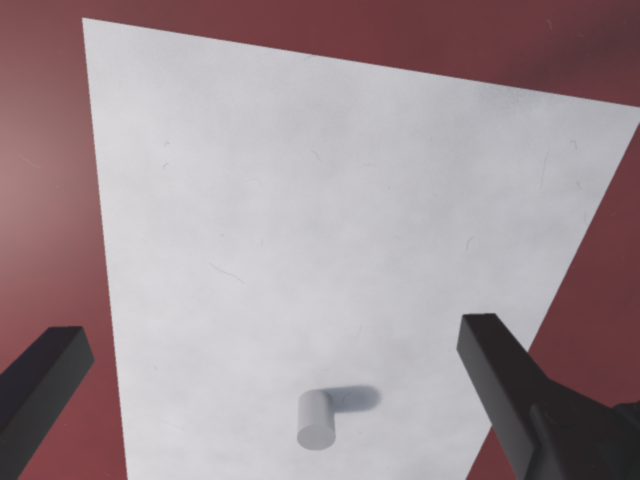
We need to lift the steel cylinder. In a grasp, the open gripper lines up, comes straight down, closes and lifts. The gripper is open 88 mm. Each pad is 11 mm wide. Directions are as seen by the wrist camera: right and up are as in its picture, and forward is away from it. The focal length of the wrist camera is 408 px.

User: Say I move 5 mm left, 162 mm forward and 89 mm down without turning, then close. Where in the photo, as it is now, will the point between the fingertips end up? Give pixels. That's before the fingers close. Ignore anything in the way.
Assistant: (294, 416)

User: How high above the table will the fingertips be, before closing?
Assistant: 15 mm

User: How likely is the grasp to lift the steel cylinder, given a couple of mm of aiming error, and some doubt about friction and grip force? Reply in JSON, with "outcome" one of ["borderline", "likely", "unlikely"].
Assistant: {"outcome": "likely"}

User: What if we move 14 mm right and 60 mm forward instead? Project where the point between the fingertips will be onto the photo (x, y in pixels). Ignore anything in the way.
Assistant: (328, 300)

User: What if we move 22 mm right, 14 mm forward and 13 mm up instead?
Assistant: (361, 277)

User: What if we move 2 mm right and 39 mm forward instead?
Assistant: (293, 311)

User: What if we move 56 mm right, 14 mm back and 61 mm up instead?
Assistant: (542, 53)
